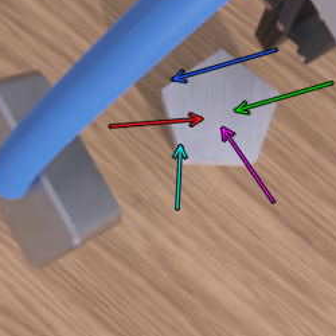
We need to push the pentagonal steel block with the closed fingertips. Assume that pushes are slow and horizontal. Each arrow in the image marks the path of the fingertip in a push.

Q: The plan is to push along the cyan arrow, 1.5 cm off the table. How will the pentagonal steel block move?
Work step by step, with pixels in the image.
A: The push goes from (177, 208) to (180, 146).
In the image, it goes mostly up.
The center of mass is at (217, 115).
The push's line passes left of the center of mass.
Pushing up, left of the center of mass, turns it clockwise.
Answer: It slides, and turns clockwise by about 20° (seen from above).
